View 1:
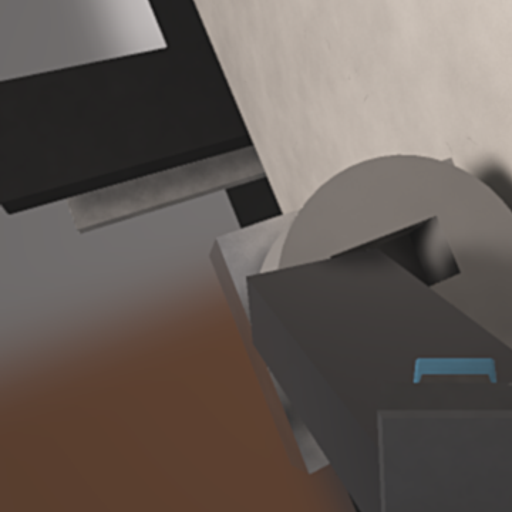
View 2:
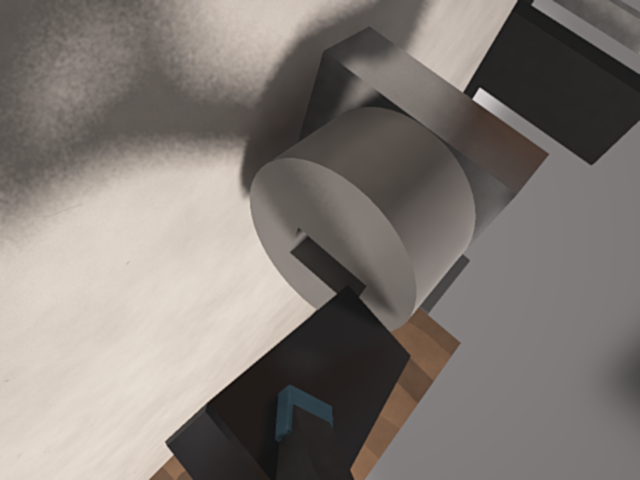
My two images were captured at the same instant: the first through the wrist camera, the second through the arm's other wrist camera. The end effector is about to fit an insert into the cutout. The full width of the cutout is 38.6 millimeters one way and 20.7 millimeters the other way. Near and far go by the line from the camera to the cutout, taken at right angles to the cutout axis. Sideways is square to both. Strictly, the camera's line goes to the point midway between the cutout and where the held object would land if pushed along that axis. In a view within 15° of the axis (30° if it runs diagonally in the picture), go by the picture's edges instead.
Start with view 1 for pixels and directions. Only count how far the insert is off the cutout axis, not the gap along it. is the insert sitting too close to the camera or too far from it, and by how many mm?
too close to the camera, 30.1 mm
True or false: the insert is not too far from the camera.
True
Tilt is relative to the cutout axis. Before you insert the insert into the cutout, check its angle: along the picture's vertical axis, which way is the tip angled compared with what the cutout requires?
Up
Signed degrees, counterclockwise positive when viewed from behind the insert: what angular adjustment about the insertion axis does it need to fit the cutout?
+9
